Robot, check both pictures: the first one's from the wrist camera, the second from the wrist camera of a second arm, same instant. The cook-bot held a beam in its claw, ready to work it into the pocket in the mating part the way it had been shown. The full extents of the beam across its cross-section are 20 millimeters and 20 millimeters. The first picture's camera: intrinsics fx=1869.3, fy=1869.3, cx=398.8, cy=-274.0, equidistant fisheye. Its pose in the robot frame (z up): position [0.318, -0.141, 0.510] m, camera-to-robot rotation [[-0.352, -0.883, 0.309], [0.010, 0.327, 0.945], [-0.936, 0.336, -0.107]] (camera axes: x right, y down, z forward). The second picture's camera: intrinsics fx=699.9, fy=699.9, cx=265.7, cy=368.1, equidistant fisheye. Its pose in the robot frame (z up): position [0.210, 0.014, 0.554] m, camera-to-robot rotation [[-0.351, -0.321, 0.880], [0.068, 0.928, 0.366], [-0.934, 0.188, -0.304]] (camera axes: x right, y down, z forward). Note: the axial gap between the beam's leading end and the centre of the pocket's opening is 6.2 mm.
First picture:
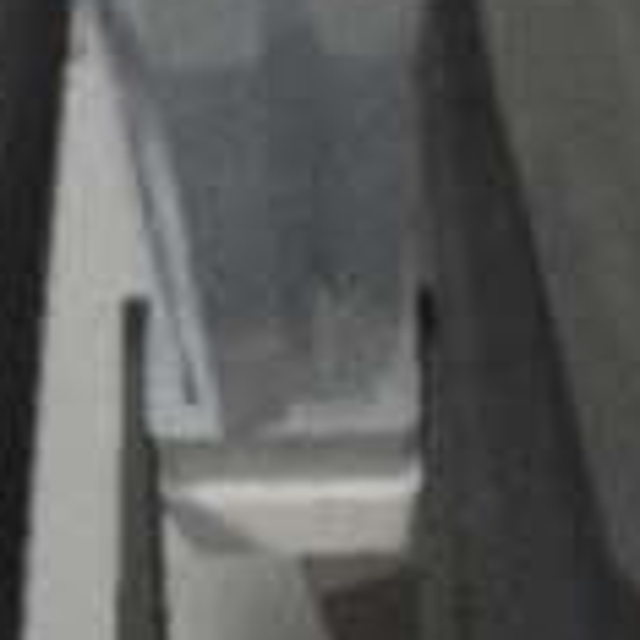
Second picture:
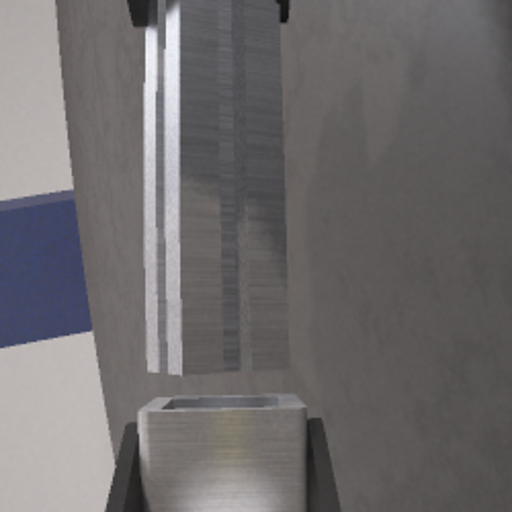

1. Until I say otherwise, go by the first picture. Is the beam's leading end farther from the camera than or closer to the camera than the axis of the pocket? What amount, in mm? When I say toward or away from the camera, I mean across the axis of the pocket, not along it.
Closer, 4.4 mm
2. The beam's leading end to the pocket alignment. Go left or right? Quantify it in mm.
Right, 1.5 mm
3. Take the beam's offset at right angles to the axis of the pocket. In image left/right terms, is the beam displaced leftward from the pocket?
Yes
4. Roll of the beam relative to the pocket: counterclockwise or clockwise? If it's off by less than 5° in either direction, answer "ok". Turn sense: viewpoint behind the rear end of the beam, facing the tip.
Counterclockwise
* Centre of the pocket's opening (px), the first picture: (281, 309)
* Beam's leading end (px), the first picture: (269, 329)
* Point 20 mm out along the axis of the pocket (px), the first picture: (276, 242)
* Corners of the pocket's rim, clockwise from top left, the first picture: (183, 222), (375, 217), (384, 399), (183, 404)
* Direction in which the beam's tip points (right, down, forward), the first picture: [-0.03, 0.62, 0.79]
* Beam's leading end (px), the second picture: (215, 370)
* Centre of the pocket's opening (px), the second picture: (223, 402)
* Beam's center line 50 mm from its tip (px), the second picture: (210, 106)
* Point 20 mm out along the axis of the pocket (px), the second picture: (221, 296)
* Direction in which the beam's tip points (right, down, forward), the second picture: [0.02, 1.00, 0.04]
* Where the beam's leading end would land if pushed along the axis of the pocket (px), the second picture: (216, 404)
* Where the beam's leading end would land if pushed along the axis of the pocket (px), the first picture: (271, 347)
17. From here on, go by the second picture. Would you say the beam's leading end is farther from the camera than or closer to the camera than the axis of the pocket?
Closer
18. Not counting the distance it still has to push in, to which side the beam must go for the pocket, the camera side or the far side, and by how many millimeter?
To the far side, 4.4 mm.
